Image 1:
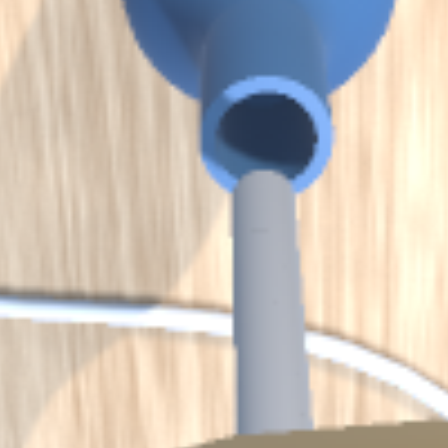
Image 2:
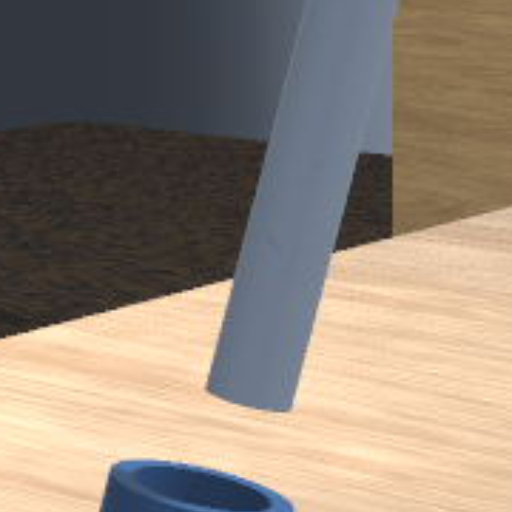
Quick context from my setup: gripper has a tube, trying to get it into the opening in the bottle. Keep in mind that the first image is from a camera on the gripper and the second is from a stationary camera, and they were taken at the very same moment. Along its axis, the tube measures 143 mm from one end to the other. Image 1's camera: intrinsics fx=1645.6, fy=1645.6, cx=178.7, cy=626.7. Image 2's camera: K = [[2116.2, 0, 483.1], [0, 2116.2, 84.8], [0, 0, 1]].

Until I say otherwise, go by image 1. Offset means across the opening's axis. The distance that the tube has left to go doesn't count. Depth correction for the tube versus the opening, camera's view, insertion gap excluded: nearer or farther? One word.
nearer
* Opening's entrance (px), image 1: (266, 140)
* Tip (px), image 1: (263, 199)
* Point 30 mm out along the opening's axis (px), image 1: (269, 235)
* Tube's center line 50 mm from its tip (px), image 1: (272, 385)
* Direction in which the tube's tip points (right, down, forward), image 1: [0.01, -0.68, 0.73]
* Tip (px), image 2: (248, 398)
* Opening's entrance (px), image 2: (202, 488)
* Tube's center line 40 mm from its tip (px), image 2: (339, 51)
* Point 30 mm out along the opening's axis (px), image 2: (266, 231)
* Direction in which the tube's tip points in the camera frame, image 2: [-0.25, 0.97, 0.02]
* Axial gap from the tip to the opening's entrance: 11.7 mm
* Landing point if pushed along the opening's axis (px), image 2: (223, 500)
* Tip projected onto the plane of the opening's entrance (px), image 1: (261, 163)
